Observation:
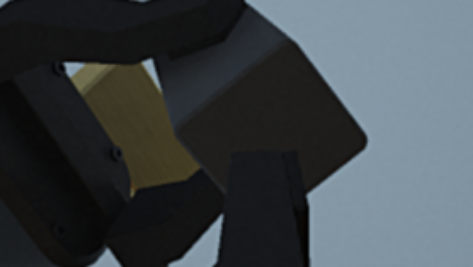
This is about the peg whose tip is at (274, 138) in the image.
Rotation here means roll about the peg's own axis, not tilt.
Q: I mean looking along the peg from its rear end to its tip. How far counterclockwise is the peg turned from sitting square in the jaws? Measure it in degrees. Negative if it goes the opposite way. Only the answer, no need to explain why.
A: -8
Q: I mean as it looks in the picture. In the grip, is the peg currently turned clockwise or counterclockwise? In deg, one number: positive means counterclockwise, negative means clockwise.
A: +8
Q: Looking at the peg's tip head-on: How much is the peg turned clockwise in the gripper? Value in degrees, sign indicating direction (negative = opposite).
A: -8
